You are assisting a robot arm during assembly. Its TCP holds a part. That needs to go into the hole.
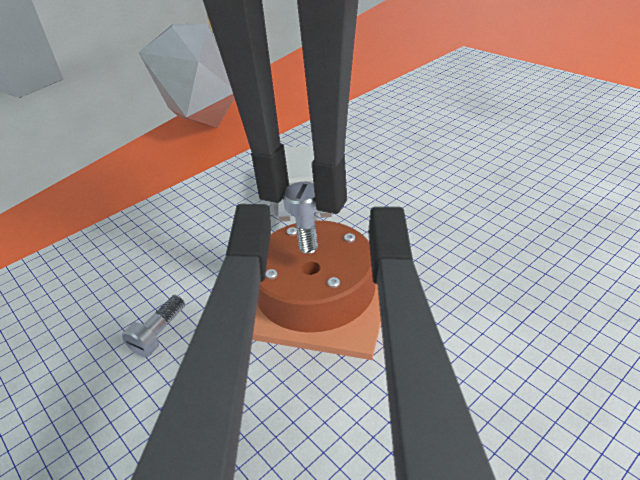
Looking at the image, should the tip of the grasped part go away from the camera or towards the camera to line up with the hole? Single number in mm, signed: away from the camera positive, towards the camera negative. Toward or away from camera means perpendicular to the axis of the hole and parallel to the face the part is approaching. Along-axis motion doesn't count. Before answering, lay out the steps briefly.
Bottom at (308, 247), hole at (311, 268)
Gap along the axis ≈ 11.8 mm
Pushed straight in, it lands at (310, 268)
Its miss has a component of 0.1 px towards the camera
Scale that way ≈ 1.53 px/mm
Offset = 0.1 / 1.53 = 0.1 mm
Answer: 0.1

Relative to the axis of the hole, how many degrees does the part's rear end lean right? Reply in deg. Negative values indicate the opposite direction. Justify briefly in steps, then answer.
Bottom at (308, 247)
20 mm back along its center line: (303, 209)
If it were straight, that would be at (303, 209)
The difference has a component of 0.0 px right
At about 2.5 px/mm, that's 0.0 / 2.5 = 0.0 mm
Its rear end leans asin(0.0 / 20) = 0° that way
Answer: 0
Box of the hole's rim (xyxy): [301, 261, 320, 274]
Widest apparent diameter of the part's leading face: 18 px
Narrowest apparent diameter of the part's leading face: 12 px
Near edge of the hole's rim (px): (311, 274)
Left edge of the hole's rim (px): (301, 269)
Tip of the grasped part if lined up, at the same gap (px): (308, 247)
